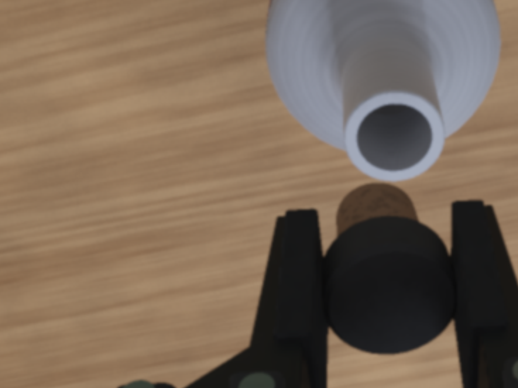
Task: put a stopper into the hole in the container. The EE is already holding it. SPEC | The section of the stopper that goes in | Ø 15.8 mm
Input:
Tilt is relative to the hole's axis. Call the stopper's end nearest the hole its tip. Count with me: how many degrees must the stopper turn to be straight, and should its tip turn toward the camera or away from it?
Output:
4 degrees, toward the camera.
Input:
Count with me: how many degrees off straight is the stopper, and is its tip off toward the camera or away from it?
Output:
4 degrees, away from the camera.
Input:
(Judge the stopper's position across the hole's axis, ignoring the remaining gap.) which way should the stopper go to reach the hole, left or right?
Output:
right
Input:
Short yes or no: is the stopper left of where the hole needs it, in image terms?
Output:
Yes
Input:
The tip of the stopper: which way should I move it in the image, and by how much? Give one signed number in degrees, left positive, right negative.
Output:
-3°
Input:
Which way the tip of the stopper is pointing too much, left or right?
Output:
It points too much to the left.
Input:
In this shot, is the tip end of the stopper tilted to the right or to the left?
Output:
It's tilted to the left.
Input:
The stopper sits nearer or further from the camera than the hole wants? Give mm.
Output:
Nearer, 3.3 mm.
